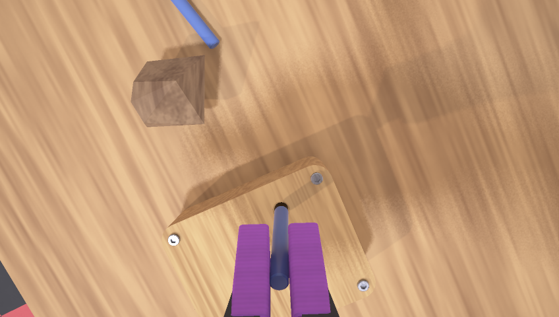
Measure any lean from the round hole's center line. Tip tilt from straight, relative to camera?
7.7° toward the camera.
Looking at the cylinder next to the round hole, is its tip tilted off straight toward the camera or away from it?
Its tip is tilted off toward the camera.
